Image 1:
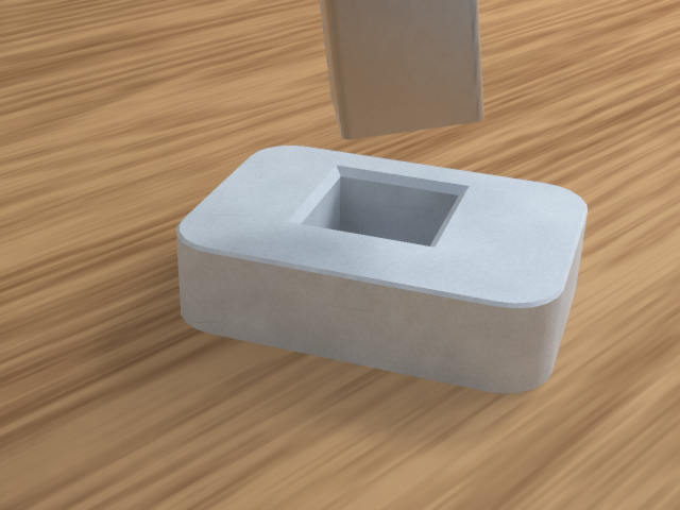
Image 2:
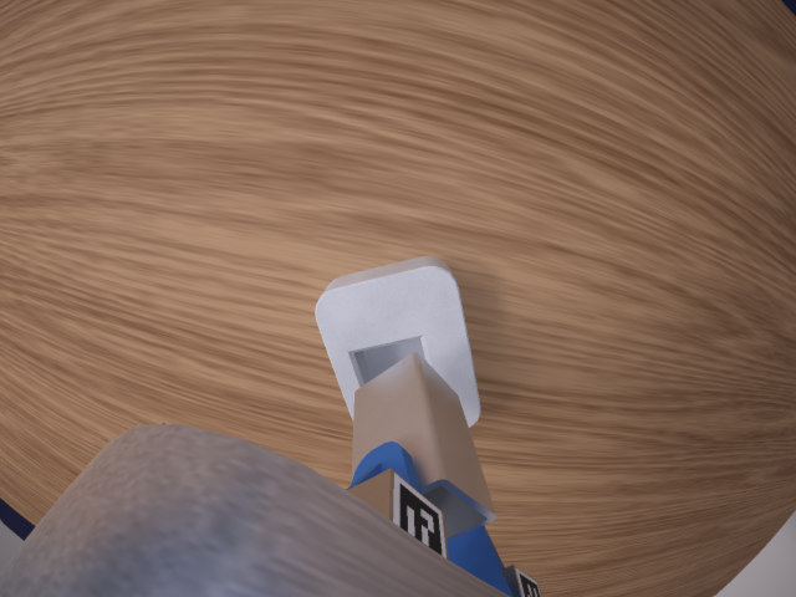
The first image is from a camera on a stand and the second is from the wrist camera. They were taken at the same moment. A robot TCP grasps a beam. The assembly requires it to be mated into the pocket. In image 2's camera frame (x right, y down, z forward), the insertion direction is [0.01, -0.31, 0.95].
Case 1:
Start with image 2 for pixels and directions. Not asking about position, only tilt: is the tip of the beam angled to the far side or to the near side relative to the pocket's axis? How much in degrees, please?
6 degrees to the near side

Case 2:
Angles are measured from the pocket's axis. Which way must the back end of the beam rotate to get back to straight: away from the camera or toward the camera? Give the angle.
Toward the camera, 6°

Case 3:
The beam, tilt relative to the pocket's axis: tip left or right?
Left

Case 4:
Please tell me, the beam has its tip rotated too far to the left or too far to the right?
Too far to the left.

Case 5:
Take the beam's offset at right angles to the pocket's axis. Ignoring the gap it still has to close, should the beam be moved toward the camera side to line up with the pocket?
No

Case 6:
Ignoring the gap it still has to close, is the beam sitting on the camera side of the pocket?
Yes

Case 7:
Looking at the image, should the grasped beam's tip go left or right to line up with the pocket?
Left

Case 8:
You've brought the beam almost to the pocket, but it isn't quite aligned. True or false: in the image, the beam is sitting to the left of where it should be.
False

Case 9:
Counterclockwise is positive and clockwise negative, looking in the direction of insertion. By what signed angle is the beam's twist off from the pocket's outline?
+24°

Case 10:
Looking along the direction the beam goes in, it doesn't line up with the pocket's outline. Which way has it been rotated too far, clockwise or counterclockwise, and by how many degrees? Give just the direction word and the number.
counterclockwise 24
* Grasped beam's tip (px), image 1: [403, 105]
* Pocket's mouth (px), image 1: [381, 203]
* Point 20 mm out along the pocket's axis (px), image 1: [385, 124]
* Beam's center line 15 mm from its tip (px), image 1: [398, 39]
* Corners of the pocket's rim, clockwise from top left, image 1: [341, 169], [459, 187], [428, 241], [298, 219]
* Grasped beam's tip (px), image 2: [407, 396]
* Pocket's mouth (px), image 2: [395, 376]
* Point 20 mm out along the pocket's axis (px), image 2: [394, 401]
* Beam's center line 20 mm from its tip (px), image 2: [413, 433]
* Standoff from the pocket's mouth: 27.6 mm
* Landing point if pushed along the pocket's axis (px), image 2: [406, 362]
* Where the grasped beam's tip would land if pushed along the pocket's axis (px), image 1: [397, 219]

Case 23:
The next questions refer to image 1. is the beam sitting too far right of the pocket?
yes

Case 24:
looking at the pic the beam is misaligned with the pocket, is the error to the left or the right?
to the right
